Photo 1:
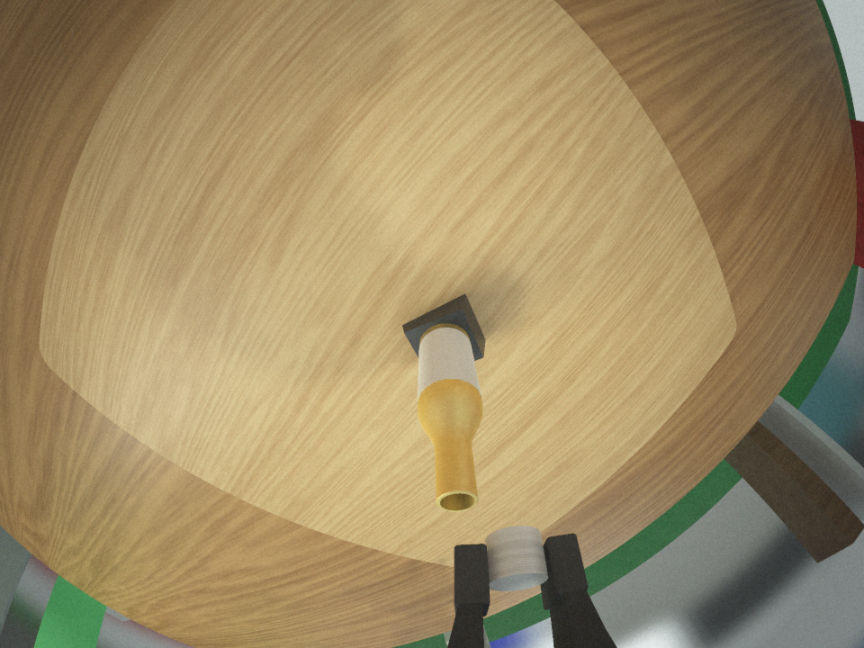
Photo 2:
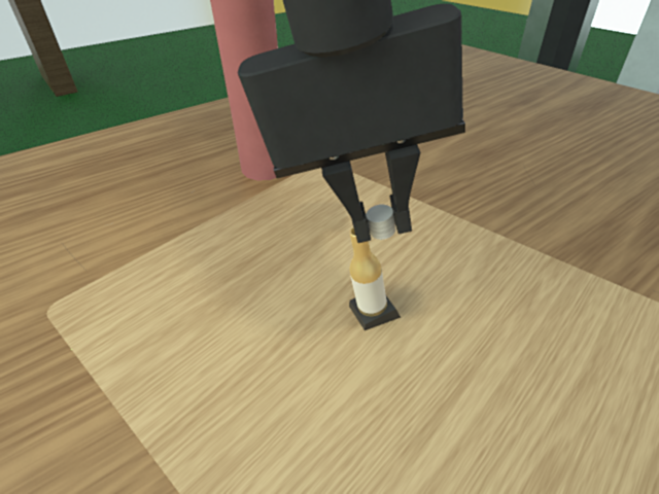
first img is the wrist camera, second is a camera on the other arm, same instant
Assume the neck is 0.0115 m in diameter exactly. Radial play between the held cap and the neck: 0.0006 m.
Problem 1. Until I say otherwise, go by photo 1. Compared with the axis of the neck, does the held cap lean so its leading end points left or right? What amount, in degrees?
right, 3°

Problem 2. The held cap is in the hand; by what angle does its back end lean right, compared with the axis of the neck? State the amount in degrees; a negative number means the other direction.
-3

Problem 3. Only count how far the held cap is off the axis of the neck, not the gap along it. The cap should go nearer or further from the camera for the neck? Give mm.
Nearer, 13.8 mm.

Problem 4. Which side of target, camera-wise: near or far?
Far.
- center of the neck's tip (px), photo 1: (457, 502)
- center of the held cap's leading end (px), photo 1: (512, 537)
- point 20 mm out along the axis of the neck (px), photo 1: (462, 569)
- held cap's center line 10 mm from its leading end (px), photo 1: (516, 567)
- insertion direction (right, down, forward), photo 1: [-0.01, -0.48, 0.88]
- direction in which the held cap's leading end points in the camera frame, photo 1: [0.03, -0.48, 0.87]
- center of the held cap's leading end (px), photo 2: (382, 230)
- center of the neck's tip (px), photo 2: (358, 230)
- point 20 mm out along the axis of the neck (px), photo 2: (353, 207)
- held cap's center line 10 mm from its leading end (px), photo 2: (380, 218)
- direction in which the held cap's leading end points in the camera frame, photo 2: [0.23, 0.70, 0.68]
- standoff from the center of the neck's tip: 7.1 mm
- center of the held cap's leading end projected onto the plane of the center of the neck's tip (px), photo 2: (384, 238)
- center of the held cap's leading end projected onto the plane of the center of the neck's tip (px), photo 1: (509, 517)

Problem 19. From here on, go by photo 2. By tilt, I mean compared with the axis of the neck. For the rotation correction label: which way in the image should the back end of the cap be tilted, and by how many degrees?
Right, 3°

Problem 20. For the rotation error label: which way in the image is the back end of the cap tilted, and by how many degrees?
Left, 3°
